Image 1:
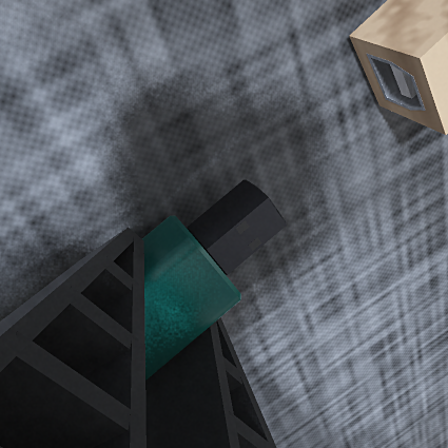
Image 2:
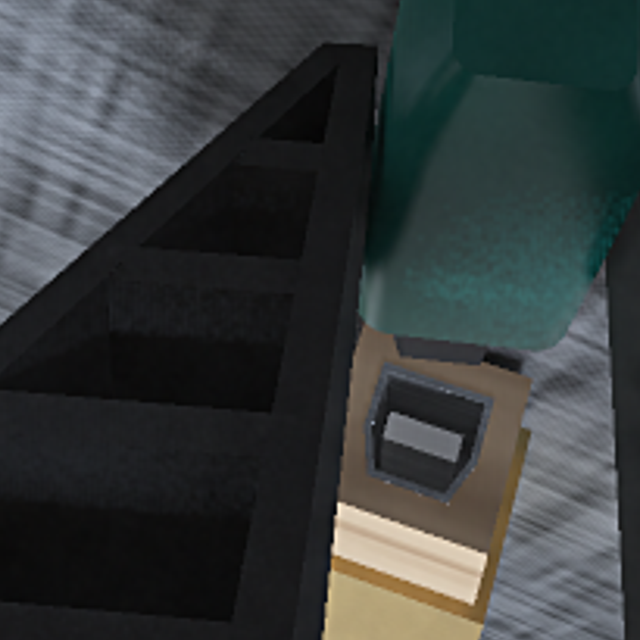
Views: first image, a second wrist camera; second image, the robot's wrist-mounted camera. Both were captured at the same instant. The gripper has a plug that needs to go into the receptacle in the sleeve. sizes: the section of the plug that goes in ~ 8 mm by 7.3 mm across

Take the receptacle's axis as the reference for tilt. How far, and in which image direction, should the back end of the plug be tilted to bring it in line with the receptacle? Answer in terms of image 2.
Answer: 4.0° to the left
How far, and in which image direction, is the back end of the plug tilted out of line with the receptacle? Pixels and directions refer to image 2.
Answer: 4.0° to the right
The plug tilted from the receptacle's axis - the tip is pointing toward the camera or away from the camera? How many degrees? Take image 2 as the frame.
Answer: 0.9° away
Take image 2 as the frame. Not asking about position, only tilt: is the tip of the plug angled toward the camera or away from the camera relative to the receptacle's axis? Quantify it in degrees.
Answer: 0.9° away
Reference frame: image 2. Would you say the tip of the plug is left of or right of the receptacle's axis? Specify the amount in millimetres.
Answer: 0.1 mm right
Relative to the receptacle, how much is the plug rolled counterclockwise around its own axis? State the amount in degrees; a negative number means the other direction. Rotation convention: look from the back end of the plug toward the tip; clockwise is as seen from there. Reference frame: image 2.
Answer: +13.3
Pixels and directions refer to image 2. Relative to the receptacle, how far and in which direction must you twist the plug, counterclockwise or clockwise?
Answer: Twist it 13.3° clockwise.
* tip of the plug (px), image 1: [268, 203]
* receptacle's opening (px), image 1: [397, 85]
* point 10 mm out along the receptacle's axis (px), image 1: [348, 130]
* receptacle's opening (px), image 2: [423, 433]
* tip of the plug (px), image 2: [442, 310]
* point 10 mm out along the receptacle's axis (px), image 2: [429, 391]
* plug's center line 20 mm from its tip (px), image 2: [482, 191]
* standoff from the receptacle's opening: 26.5 mm
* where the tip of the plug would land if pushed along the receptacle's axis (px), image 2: [424, 433]
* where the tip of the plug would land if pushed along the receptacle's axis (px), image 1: [396, 84]
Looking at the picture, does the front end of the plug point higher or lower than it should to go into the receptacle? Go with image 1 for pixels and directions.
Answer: lower
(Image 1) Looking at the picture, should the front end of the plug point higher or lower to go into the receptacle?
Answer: higher
